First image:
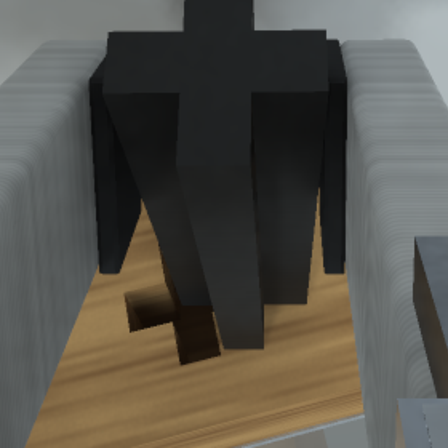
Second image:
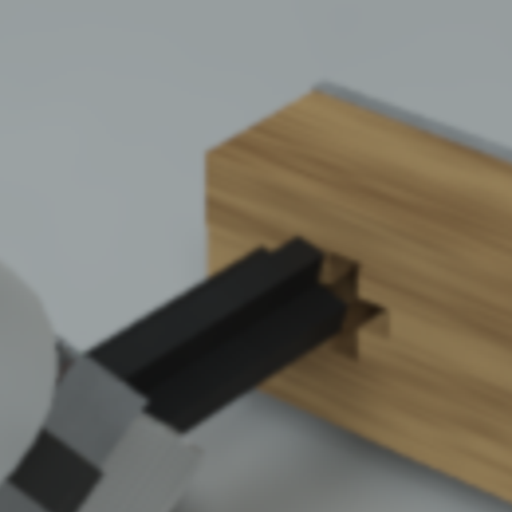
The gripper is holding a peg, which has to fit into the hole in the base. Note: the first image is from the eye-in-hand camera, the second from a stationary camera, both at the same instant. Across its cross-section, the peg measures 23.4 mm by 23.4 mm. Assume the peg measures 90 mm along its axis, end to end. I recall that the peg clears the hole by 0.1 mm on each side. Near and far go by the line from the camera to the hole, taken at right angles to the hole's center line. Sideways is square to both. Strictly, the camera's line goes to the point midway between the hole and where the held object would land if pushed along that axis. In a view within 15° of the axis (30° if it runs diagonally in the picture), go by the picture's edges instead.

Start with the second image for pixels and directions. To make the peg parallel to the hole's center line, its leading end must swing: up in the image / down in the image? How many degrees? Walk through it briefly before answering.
Leading end at [301, 287]
30 mm back along its center line: [205, 348]
If it were straight, that would be at [206, 349]
The difference has a component of 1.5 px up in the image
At about 5.08 px/mm, that's 1.5 / 5.08 = 0.3 mm
Its tail end leans asin(0.3 / 30) = 1° that way, so its leading end points down in the image
Answer: Up, 1 degree
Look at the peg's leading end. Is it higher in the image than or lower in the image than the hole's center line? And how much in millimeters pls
Higher, 7.9 mm
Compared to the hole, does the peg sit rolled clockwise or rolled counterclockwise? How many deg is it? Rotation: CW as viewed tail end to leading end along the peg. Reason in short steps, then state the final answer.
Across its leading end, its midline runs from [258, 258] to [345, 317]
Matched to the hole, that would run from [257, 269] to [346, 306]
So it's rolled about 13° clockwise
Answer: Clockwise, 13 degrees
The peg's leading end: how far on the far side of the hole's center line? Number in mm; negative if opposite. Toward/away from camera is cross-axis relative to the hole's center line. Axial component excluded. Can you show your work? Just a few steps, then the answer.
The second image: leading end at [301, 287], hole at [344, 306]
The first image: leading end at [244, 285], hole at [188, 297]
Let g be the gap along the axis, d the offset away from the second image's camera, and s the offset downward in the second image
s ≈ -7.9 mm
In the second image it looks 5.1 mm out along the axis: 0.74 g + 0.67 d + 0.01 s = 5.1
In the first image it looks 10.6 mm across the axis (right is positive): 0.81 d - 0.59 s = 10.6
Solving: g = 0.4 mm, d = 7.3 mm
Answer: 7.3
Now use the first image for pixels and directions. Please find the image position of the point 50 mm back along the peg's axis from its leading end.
[233, 193]
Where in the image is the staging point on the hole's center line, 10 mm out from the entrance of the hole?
[183, 282]
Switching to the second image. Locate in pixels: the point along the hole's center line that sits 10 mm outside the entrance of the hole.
[313, 327]
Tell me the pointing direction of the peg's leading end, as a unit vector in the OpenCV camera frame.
[0.59, -0.37, 0.71]
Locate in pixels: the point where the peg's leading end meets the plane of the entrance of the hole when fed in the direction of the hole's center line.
[302, 287]
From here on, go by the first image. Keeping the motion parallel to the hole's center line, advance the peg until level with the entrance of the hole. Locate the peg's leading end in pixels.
[244, 285]
